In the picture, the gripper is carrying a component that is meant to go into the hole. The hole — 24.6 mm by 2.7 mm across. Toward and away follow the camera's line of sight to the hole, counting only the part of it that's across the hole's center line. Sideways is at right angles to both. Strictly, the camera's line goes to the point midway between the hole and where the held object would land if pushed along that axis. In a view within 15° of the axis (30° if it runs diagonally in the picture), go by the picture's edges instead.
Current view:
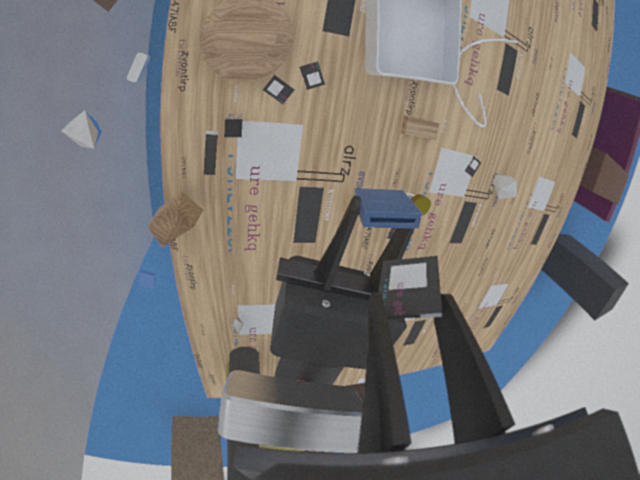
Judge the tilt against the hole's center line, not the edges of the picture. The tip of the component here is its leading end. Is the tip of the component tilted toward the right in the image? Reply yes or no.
yes

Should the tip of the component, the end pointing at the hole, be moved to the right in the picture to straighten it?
No

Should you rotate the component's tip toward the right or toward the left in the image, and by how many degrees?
Toward the left, 18°

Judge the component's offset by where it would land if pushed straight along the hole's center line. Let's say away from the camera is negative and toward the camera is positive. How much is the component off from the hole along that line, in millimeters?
-3 mm

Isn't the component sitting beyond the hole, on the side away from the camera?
Yes

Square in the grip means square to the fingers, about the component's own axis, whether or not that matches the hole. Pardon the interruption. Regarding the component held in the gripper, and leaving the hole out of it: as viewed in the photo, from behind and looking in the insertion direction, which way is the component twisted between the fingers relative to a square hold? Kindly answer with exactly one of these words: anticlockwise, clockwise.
anticlockwise

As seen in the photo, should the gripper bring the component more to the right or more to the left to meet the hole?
It should bring it more to the right.

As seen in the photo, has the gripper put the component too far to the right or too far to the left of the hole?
It has put it too far to the left.

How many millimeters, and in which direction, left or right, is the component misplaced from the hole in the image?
2 mm, left

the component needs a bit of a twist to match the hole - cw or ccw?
cw

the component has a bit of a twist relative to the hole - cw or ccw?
ccw
